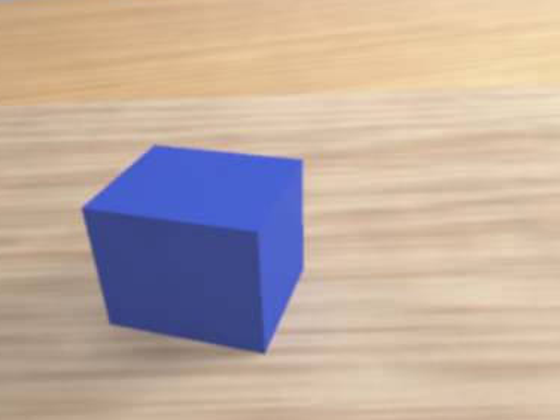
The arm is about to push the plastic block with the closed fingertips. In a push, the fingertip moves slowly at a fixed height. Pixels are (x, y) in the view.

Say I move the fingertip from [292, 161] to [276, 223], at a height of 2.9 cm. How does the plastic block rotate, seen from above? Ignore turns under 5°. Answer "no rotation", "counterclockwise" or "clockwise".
clockwise
